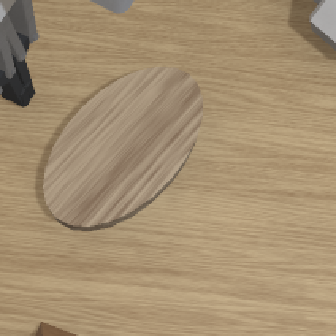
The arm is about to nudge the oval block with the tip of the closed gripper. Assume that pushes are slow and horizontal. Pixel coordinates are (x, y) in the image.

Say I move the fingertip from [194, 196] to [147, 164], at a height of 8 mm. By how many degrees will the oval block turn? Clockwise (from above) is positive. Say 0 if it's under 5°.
0
